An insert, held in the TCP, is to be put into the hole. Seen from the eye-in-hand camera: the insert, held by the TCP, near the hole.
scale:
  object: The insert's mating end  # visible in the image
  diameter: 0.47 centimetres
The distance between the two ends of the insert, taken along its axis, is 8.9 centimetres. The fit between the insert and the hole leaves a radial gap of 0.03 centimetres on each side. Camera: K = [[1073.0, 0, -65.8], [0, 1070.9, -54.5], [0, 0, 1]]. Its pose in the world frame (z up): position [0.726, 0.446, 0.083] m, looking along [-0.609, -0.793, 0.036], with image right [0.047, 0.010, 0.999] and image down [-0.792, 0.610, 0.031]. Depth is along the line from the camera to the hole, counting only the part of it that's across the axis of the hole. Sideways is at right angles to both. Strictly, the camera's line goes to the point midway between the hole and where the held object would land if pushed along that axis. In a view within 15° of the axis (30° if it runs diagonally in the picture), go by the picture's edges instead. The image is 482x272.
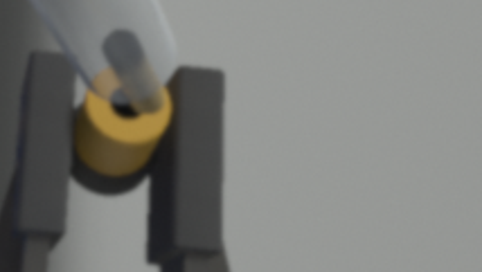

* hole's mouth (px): [127, 103]
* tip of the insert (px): [149, 99]
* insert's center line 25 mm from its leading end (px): [107, 21]
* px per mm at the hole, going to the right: 6.7
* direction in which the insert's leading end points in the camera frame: [0.36, 0.48, 0.80]
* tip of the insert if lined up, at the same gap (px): [147, 56]
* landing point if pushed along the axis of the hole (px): [128, 142]

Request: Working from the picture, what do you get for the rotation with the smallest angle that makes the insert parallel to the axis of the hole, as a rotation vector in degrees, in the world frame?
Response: [8, -19, 2]

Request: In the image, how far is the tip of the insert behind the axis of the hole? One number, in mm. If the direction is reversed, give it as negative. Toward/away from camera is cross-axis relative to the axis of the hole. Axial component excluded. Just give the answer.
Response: -5.8

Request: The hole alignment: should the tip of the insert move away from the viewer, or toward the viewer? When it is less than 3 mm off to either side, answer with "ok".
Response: away

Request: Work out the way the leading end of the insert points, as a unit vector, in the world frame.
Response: [-0.85, -0.34, 0.40]

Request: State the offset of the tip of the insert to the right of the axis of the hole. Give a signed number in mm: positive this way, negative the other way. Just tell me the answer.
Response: +2.5

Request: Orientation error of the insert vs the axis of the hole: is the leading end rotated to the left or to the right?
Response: right
